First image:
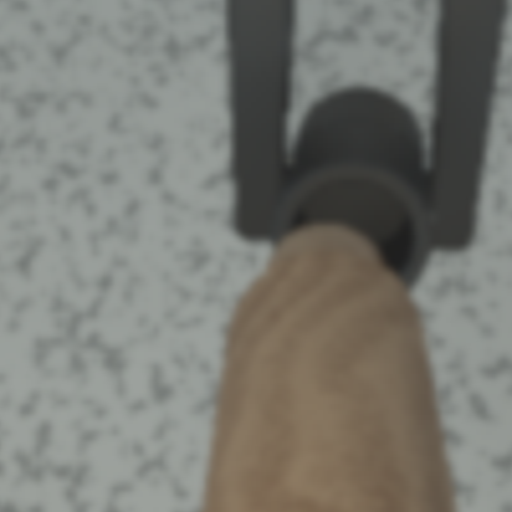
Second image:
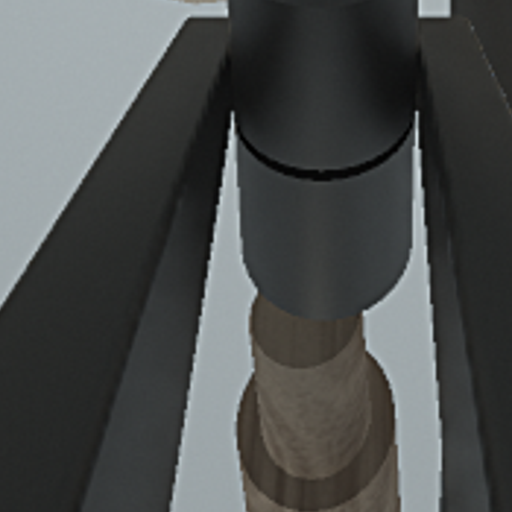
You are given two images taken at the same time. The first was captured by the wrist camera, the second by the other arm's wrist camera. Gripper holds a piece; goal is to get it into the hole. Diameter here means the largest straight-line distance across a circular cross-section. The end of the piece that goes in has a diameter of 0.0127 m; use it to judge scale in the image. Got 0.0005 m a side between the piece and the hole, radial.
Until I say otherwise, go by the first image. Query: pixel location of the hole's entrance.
(352, 240)
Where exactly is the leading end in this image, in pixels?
(324, 281)
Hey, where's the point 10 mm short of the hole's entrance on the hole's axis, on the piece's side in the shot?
(349, 272)
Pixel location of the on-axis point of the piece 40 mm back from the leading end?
(328, 466)
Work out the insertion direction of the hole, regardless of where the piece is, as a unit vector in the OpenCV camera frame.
[-0.01, -0.21, 0.98]
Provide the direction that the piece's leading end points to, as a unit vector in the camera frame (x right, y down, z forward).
[-0.06, -0.21, 0.98]
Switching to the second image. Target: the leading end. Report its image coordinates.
(305, 310)
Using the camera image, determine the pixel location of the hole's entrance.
(327, 237)
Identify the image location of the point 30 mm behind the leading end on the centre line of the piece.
(323, 490)
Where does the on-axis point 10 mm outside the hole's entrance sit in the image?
(328, 305)
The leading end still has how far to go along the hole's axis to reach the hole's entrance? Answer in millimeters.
12 mm
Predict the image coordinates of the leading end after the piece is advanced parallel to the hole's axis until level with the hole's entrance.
(303, 232)
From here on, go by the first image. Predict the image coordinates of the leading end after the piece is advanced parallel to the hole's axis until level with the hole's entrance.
(329, 243)
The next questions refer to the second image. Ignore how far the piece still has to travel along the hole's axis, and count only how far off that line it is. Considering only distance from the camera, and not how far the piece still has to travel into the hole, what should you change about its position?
Move it closer to the camera
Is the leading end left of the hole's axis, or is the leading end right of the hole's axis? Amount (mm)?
Left, 2 mm
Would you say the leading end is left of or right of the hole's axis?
Left
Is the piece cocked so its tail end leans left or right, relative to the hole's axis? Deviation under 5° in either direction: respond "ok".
ok
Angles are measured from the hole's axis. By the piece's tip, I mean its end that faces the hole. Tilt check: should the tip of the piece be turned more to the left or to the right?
right
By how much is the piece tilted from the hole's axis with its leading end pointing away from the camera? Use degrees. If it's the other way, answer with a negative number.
0.5
